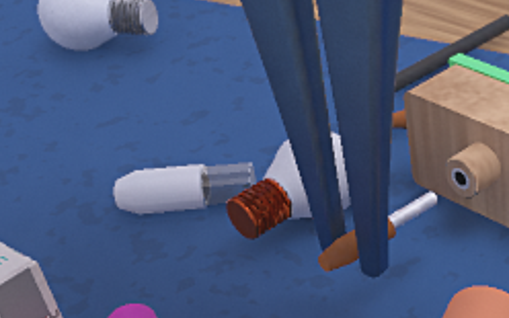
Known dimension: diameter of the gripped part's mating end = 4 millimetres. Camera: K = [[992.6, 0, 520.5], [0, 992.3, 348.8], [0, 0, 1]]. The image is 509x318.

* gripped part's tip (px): [434, 197]
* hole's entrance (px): [460, 178]
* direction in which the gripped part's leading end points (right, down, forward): [0.68, -0.51, 0.53]
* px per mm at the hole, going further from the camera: 2.0
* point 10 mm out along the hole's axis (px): [437, 194]
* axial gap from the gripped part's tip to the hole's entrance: 13.8 mm
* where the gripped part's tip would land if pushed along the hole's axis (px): [466, 175]
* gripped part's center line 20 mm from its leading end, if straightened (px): [384, 230]
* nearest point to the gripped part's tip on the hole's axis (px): [428, 200]
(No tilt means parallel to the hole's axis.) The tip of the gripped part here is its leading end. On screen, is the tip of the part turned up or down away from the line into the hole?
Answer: down
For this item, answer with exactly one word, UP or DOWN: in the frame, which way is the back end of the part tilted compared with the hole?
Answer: UP
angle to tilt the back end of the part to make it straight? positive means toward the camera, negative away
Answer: +2°
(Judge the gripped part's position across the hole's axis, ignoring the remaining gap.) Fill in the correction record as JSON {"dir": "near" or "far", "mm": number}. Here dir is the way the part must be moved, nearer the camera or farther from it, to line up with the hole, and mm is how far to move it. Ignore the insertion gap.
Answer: {"dir": "far", "mm": 3.1}
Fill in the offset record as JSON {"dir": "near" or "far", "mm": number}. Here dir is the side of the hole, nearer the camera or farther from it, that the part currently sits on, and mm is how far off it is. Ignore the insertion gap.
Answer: {"dir": "near", "mm": 3.1}
